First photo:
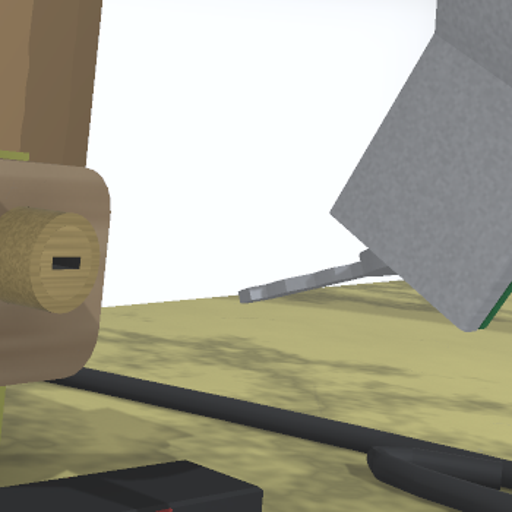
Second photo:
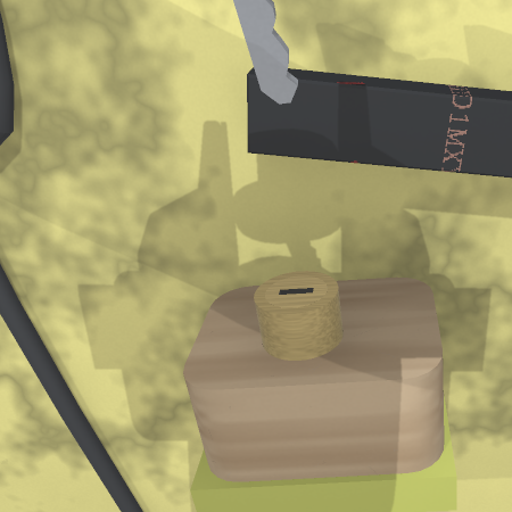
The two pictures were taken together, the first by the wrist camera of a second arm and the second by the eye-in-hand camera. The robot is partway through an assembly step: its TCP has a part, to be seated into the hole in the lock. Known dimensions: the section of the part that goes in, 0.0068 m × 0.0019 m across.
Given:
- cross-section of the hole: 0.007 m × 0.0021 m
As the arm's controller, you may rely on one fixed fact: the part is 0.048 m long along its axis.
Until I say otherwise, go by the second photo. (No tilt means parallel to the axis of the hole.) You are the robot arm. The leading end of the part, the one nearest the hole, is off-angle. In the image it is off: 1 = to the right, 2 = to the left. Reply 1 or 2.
1

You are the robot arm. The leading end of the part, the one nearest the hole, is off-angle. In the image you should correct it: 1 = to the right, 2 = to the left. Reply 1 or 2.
2

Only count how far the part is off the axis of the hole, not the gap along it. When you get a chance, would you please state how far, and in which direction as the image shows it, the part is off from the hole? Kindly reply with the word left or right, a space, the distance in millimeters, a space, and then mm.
right 3.0 mm

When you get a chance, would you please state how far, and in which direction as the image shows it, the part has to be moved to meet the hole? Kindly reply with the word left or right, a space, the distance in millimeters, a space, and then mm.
left 3.0 mm

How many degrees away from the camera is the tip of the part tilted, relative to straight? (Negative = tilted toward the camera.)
19°

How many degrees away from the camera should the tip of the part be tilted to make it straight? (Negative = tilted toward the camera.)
-19°

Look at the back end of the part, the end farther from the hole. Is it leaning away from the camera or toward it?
Toward it
